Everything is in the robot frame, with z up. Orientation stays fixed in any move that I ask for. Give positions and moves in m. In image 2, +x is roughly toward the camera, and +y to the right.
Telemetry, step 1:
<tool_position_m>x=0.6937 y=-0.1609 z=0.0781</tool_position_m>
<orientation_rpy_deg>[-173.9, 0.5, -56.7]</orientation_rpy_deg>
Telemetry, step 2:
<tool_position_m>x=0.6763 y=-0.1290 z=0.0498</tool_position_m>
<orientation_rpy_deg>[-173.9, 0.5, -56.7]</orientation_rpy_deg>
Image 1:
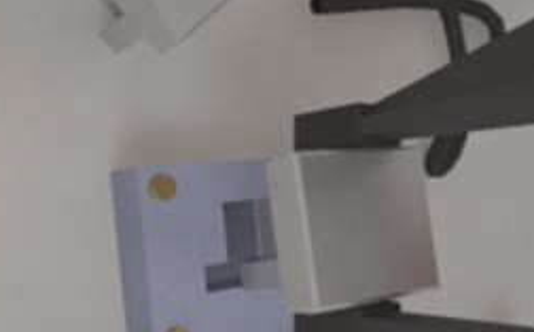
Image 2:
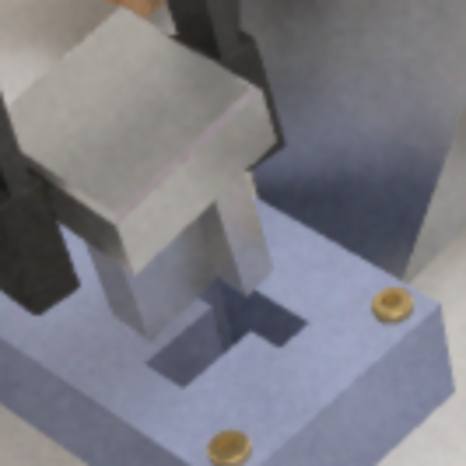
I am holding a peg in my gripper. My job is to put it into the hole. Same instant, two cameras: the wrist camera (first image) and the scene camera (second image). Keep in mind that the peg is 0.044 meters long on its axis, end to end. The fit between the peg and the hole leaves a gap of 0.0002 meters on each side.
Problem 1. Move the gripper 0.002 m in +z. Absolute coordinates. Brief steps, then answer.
Now at x=0.6763 y=-0.1290 z=0.0498
Move by x=0.0000 y=0.0000 z=0.0020
x: 0.6763 + 0.0000 = 0.6763
y: -0.1290 + 0.0000 = -0.1290
z: 0.0498 + 0.0020 = 0.0518
Answer: x=0.6763 y=-0.1290 z=0.0518

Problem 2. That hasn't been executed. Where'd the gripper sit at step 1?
x=0.6937 y=-0.1609 z=0.0781

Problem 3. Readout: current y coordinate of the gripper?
-0.1290 m
